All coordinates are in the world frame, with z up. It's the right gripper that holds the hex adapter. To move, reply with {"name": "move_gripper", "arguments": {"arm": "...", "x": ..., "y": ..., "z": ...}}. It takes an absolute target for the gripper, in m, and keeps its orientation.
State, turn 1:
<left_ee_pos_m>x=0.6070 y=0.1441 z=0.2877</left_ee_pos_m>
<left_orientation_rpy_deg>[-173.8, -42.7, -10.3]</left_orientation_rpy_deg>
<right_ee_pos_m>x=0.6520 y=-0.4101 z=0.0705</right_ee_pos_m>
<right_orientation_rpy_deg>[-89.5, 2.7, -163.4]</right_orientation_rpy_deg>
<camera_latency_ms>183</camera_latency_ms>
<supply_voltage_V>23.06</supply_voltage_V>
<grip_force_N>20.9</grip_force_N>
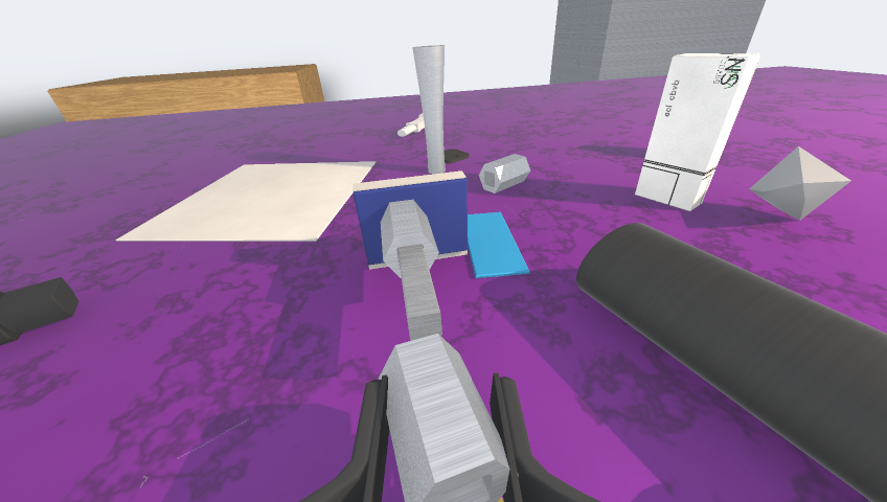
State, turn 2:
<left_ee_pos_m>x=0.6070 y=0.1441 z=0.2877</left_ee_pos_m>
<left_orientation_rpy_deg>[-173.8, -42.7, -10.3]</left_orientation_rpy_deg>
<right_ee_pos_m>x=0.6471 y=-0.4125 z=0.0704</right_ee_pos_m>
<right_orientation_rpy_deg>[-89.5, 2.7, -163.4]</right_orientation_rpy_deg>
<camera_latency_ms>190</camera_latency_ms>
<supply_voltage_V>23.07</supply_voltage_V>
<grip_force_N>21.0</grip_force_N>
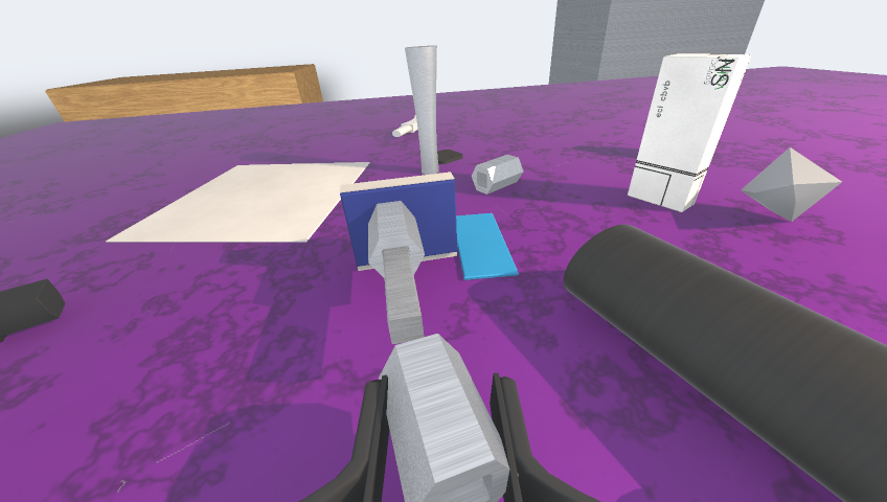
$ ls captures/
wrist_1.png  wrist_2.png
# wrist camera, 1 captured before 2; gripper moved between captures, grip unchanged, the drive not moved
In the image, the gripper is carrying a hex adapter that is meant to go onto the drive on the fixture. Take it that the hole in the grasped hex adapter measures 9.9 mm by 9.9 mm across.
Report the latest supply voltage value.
23.07 V
